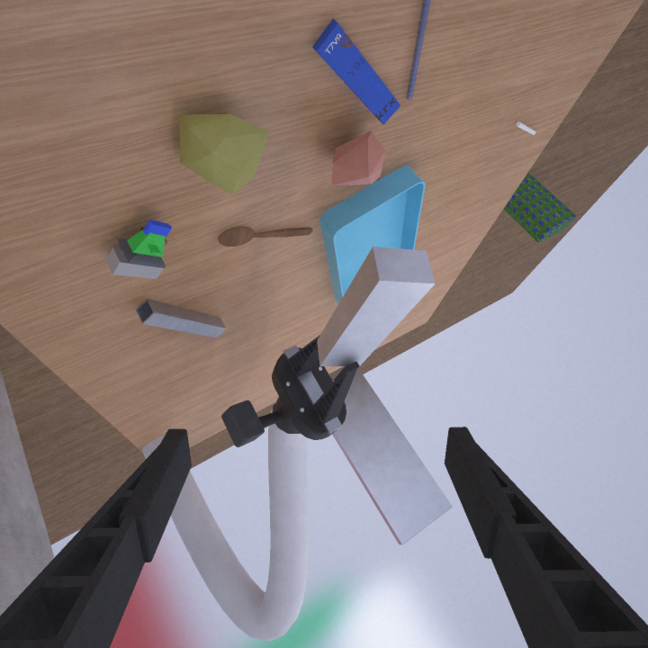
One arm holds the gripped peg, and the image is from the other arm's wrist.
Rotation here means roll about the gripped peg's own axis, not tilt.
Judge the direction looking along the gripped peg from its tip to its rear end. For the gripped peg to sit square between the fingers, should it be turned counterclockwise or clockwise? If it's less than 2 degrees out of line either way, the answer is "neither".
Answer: counterclockwise
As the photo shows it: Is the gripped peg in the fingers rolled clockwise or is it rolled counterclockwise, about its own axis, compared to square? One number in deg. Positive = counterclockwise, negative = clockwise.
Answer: -24
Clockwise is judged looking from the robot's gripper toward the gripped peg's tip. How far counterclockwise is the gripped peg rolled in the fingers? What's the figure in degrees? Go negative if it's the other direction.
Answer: +24
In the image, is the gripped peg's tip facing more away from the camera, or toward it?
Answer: toward
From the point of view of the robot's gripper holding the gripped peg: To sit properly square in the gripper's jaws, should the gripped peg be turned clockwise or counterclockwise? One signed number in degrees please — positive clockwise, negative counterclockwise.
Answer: +24
